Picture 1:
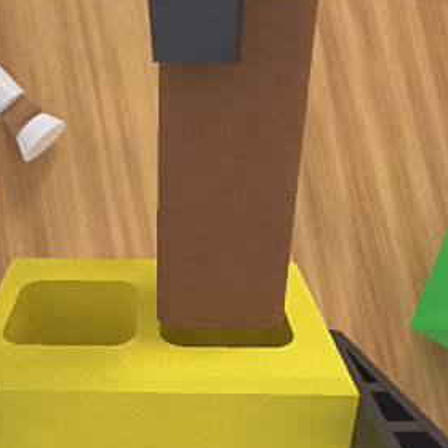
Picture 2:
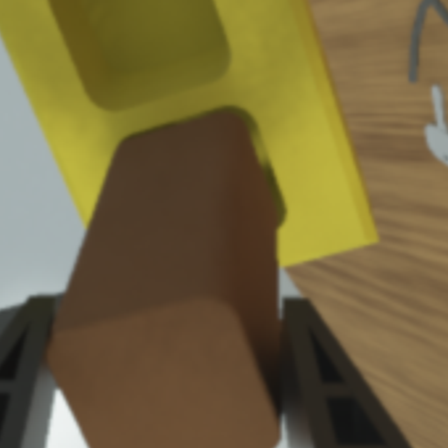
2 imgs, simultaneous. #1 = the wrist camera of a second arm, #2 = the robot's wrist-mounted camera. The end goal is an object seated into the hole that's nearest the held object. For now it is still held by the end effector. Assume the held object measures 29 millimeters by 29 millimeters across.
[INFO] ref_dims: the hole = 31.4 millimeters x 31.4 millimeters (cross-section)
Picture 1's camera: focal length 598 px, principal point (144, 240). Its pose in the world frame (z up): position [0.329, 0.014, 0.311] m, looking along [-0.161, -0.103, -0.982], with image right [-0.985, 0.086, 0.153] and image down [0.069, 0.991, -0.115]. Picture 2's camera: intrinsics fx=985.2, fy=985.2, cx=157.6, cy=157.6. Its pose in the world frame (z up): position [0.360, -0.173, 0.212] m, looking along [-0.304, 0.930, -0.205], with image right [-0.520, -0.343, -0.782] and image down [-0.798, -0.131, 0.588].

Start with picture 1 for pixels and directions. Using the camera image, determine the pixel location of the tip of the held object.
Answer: (215, 297)
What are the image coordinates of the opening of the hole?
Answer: (222, 311)
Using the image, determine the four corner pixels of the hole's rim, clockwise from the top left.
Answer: (158, 281), (274, 282), (299, 348), (159, 346)
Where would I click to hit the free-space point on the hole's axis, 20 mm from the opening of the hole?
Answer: (226, 237)
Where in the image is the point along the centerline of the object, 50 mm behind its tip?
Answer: (227, 90)
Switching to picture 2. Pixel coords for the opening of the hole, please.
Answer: (200, 185)
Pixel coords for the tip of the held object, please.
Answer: (195, 186)
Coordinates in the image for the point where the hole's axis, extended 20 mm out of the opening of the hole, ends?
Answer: (194, 230)
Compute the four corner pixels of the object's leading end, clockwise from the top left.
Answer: (108, 146), (238, 107), (280, 226), (155, 260)
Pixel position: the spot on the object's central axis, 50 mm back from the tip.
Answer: (175, 321)
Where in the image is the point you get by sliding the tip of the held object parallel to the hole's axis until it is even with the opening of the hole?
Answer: (196, 178)
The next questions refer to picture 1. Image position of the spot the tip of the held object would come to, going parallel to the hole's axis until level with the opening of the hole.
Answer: (214, 312)
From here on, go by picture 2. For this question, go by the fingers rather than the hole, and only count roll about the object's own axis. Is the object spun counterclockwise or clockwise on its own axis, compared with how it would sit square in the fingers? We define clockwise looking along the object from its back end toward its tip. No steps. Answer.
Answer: counterclockwise
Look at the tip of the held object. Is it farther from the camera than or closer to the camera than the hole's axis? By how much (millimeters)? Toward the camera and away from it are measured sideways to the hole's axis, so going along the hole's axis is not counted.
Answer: closer, 2 mm
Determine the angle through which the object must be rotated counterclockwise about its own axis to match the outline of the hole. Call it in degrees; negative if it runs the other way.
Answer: 0.0
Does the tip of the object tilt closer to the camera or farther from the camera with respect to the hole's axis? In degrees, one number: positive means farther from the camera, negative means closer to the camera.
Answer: +0.1
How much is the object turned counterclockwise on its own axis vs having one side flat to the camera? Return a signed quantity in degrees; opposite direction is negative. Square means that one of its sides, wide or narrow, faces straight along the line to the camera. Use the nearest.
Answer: +27.1
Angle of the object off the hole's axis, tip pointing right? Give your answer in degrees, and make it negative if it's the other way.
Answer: +0.1
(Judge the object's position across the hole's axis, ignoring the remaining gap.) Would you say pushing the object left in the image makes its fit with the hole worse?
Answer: Yes
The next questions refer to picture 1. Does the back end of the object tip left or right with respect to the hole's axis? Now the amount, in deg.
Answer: left, 0.1 degrees
